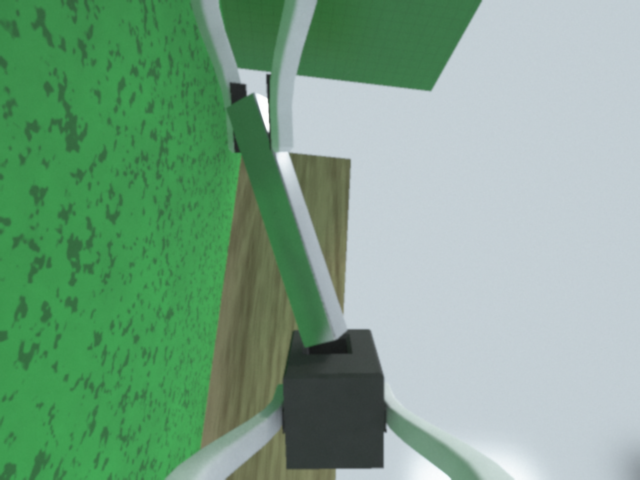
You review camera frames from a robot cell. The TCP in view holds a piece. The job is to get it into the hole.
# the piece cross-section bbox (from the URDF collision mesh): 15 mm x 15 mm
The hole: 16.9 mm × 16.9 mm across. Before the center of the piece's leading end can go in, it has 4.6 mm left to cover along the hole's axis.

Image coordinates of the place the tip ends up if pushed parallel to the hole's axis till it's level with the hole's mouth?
(326, 348)
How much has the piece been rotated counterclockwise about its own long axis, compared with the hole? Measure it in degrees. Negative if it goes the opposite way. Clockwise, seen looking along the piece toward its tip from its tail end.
-20
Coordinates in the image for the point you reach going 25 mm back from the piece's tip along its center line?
(307, 280)
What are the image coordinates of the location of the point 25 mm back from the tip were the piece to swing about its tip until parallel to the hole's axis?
(325, 279)
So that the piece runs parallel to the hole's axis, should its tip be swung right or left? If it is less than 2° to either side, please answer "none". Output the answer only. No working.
Left
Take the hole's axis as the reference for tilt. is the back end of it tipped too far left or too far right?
left
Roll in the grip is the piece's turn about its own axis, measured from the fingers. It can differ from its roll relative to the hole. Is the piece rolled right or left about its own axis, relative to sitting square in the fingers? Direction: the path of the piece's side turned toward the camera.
Right
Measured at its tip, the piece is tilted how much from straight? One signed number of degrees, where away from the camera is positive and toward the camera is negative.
-14°
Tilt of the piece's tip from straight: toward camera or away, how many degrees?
Toward, 14°
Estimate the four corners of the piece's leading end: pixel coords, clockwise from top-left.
(303, 347), (317, 337), (348, 329), (336, 339)
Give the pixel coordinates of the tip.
(326, 338)
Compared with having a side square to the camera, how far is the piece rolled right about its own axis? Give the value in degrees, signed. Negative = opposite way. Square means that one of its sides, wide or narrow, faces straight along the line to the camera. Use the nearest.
-26
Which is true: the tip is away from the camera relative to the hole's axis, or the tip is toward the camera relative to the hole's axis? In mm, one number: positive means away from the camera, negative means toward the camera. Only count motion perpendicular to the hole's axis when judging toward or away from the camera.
-5
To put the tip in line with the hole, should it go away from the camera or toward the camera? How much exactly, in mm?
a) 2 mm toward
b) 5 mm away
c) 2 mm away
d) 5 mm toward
b
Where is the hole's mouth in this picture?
(327, 343)
